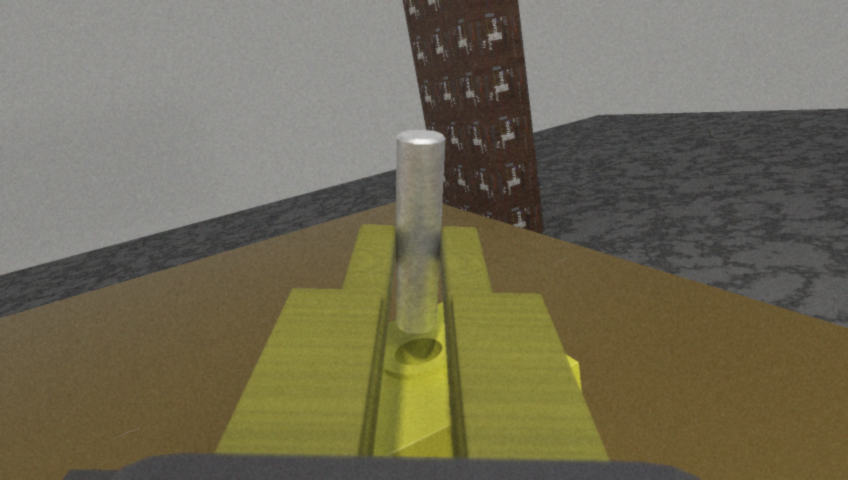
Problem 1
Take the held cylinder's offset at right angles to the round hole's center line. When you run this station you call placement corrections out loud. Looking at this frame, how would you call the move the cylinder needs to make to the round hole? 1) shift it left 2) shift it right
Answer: 1

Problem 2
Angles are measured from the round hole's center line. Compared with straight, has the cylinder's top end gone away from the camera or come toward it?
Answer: Toward

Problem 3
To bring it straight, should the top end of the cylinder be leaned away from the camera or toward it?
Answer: Lean it 8 degrees away from the camera.

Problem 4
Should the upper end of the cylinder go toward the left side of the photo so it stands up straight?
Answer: Yes

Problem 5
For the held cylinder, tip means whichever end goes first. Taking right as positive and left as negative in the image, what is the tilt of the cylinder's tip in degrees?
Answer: -11°

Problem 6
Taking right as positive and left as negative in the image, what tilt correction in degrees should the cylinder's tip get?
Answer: 11°

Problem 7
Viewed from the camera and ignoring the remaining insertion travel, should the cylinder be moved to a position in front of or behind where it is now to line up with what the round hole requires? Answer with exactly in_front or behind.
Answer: in_front

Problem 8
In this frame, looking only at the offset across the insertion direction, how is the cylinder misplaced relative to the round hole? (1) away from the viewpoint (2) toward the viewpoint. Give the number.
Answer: 1

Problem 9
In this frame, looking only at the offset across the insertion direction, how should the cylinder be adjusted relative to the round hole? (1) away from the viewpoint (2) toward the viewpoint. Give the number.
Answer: 2
